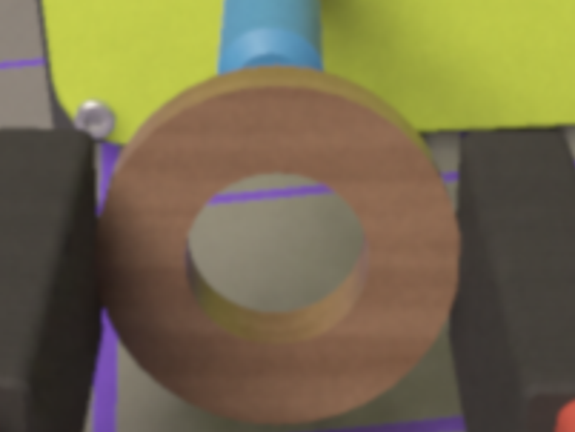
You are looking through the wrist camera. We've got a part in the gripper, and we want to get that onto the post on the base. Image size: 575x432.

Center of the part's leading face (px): (275, 231)
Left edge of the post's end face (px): (234, 85)
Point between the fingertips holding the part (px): (276, 238)
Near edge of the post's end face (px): (270, 53)
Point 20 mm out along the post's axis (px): (268, 188)
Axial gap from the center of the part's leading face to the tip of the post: 10 mm
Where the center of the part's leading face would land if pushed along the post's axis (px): (276, 177)
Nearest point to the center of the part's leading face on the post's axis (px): (269, 134)
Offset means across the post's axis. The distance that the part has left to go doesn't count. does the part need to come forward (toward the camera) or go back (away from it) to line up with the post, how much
forward, 10 mm
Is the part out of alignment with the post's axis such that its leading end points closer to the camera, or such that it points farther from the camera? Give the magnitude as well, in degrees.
Farther, 8 deg
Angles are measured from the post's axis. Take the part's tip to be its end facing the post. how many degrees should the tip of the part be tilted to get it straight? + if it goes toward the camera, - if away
+8°
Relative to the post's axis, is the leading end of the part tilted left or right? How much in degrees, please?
Left, 1 deg
